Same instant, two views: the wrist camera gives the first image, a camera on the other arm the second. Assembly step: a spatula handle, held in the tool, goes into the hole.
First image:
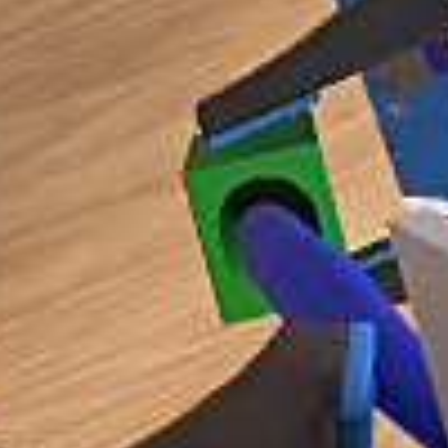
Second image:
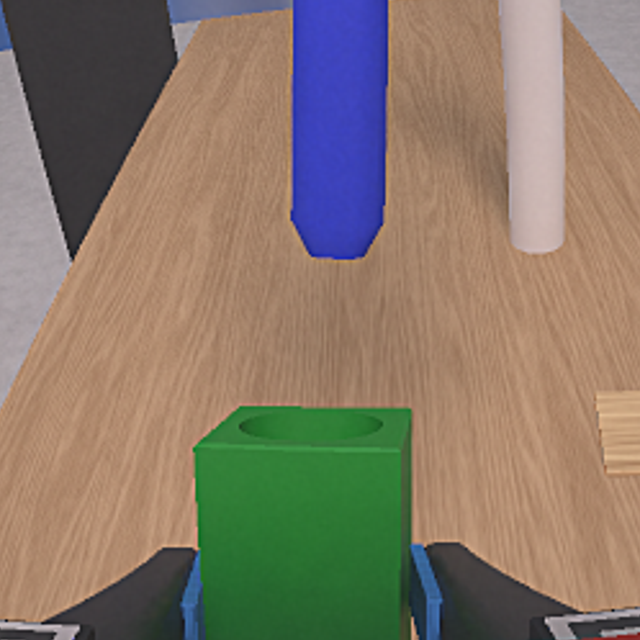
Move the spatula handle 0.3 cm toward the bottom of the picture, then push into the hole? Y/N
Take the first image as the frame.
No. Tilt the spatula handle's rear end 6 degrees left and 5 degrees toward the bottom of the picture, pivoting on its leading end. Then make that move, and guide it straight in.
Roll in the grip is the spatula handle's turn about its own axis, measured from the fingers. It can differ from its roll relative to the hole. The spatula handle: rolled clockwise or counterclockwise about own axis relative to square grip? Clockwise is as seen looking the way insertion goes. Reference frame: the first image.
counterclockwise
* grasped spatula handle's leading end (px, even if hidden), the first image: (265, 241)
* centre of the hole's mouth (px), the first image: (270, 235)
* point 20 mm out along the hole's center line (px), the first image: (272, 267)
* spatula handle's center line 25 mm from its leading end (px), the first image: (292, 268)
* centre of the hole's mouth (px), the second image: (310, 424)
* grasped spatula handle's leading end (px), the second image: (336, 255)
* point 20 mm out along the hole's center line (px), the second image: (306, 254)
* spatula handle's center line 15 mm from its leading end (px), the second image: (339, 122)
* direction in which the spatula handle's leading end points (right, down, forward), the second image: [-0.01, 0.98, 0.19]
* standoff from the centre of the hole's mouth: 2.0 cm
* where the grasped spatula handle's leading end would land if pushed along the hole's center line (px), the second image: (340, 425)
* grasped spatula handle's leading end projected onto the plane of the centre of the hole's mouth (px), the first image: (264, 211)
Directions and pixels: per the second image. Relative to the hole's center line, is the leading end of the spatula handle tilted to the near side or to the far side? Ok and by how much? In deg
8 degrees to the far side
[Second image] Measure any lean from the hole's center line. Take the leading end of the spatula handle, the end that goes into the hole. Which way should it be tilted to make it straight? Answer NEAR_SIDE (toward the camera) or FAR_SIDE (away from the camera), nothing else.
NEAR_SIDE
